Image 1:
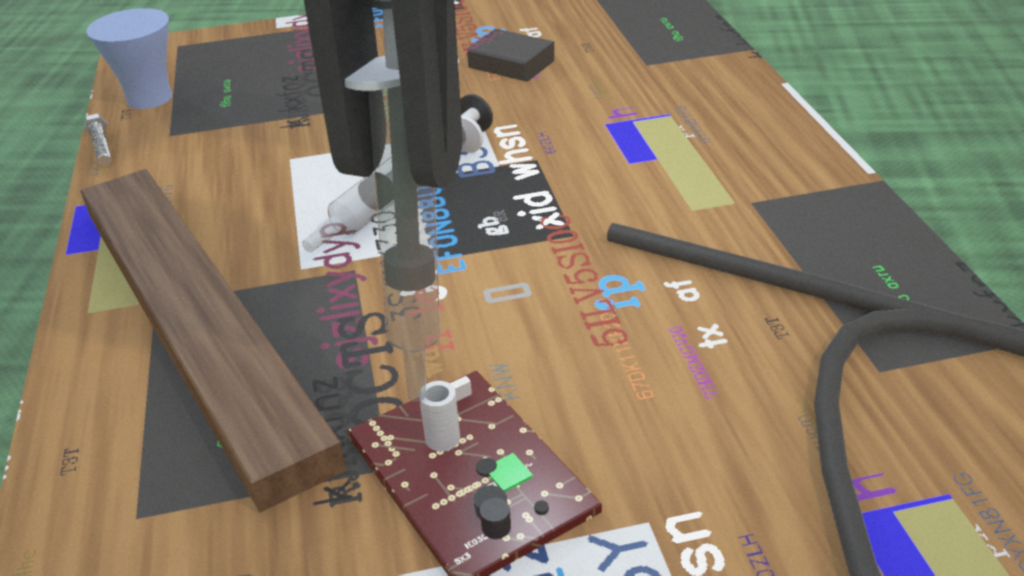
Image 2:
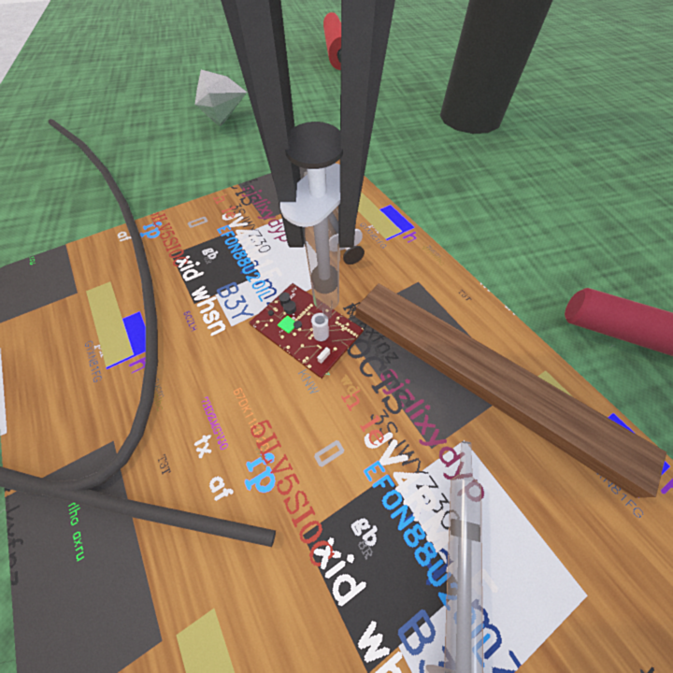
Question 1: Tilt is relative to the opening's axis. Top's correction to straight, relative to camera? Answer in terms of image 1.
6.5° toward the camera.
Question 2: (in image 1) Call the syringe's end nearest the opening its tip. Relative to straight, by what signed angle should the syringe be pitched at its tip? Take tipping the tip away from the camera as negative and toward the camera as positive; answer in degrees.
-6.5°
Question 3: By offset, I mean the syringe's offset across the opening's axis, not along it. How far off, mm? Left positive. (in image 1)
5 mm
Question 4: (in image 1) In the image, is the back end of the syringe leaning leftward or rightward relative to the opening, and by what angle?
Rightward, 3.9°
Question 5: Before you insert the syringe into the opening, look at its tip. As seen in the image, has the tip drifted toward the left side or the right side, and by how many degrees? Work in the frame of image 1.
The left side, 3.9 degrees
